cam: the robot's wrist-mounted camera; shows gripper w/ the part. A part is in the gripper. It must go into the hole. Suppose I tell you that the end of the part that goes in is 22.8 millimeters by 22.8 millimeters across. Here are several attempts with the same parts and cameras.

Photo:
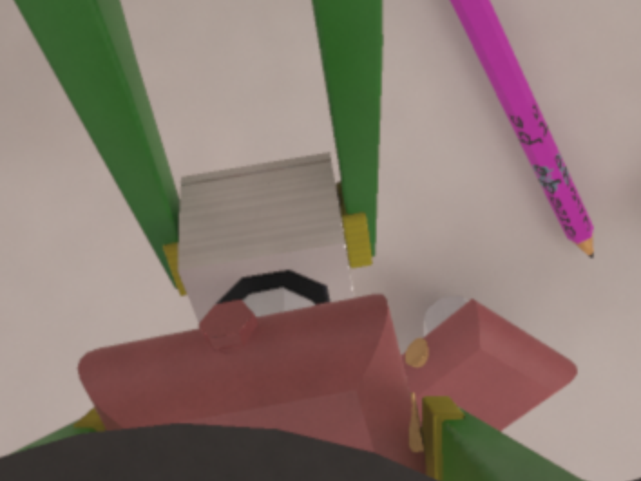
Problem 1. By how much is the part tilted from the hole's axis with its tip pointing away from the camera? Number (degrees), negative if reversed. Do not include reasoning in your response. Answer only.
11
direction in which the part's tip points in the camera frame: [-0.02, -0.55, 0.83]

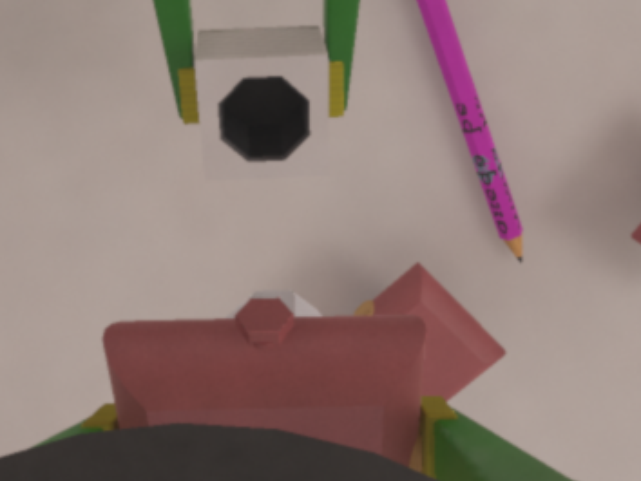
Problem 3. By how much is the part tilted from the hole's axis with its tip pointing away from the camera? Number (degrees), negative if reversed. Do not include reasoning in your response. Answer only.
-6
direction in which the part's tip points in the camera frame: [-0.02, -0.55, 0.83]

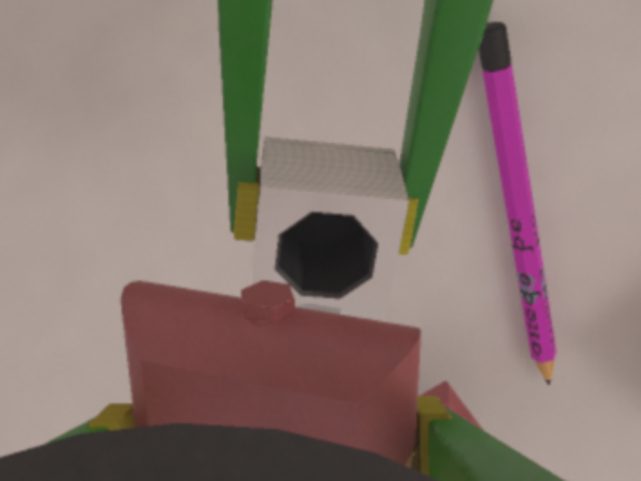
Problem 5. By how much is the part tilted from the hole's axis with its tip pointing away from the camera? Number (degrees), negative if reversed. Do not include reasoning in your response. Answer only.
5
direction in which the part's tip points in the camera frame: [0.31, -0.40, 0.86]

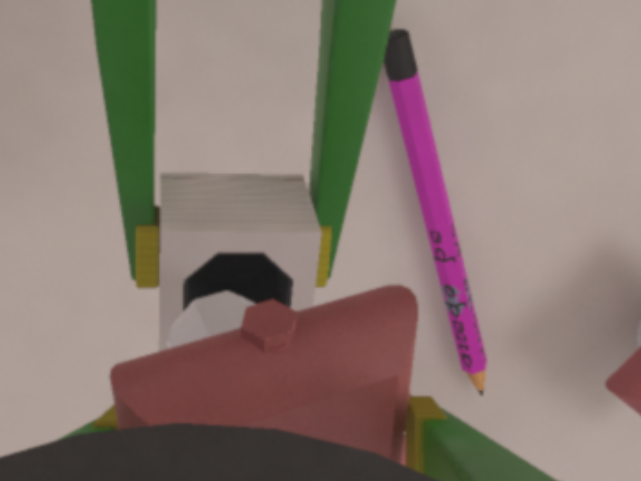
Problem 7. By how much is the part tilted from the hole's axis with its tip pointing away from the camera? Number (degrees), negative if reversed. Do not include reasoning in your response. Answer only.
-8
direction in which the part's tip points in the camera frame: [-0.41, -0.54, 0.74]

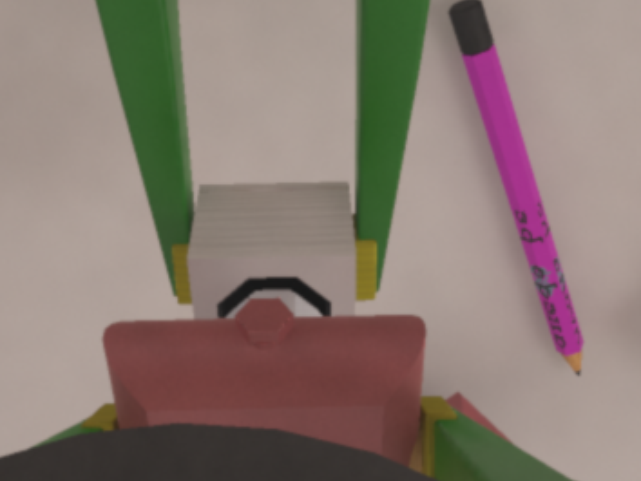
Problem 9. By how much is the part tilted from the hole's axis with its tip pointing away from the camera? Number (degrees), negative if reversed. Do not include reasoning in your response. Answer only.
0
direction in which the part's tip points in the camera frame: [-0.02, -0.55, 0.83]

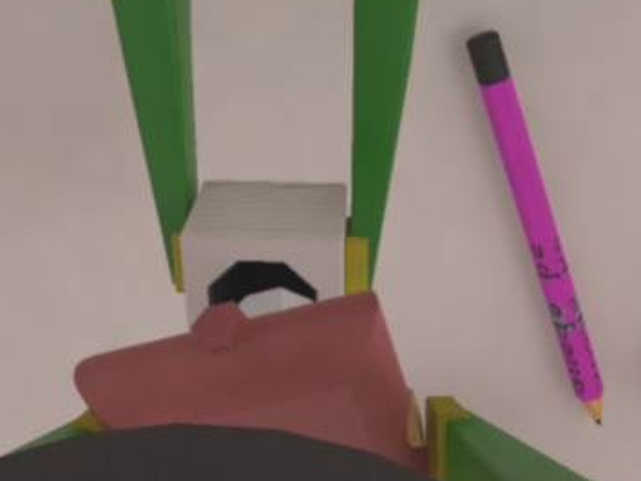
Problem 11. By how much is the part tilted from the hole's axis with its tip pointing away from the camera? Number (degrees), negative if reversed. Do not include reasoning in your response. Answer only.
-5
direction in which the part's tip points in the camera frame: [-0.02, -0.55, 0.83]

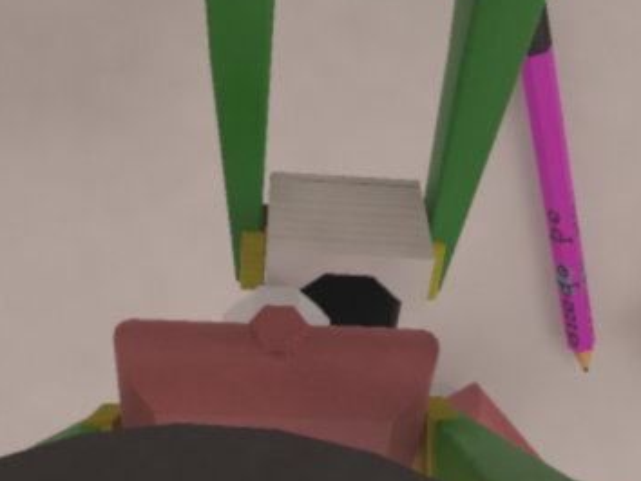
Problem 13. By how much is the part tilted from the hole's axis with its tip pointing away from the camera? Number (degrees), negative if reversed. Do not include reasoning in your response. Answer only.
0
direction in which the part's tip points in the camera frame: [-0.01, -0.60, 0.80]

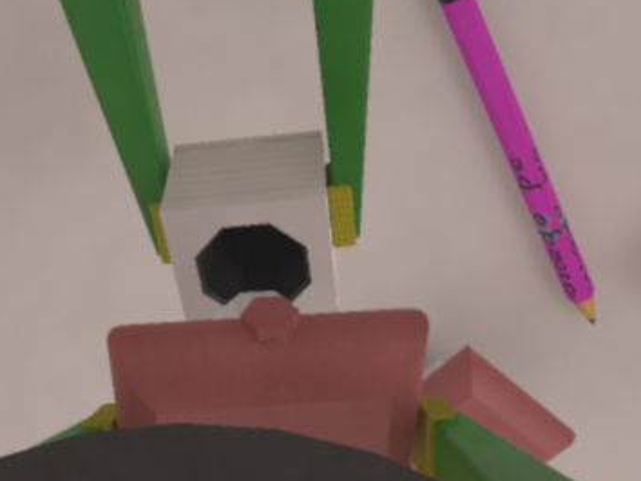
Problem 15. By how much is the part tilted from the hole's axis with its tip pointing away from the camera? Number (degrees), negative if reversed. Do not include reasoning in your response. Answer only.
1
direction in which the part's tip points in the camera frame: [-0.12, -0.54, 0.83]
